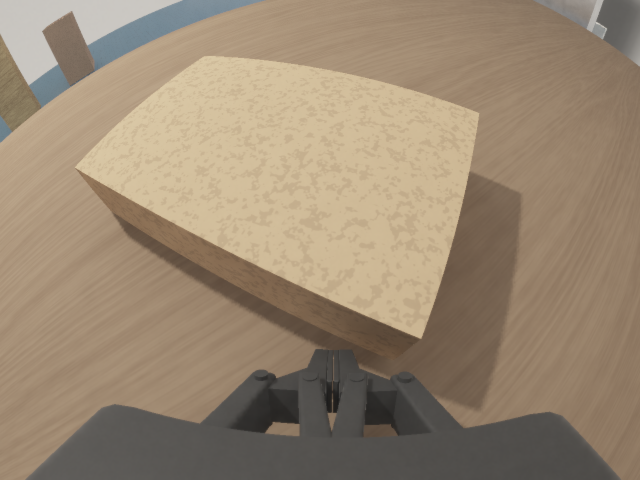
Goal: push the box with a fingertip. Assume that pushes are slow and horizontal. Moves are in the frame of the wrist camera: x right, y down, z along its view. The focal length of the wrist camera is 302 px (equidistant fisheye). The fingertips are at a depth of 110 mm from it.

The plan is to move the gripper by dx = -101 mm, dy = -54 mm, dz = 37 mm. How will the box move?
It slides along with almost no turn.

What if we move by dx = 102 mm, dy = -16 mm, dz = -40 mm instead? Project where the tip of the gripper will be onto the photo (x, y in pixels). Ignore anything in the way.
[612, 328]
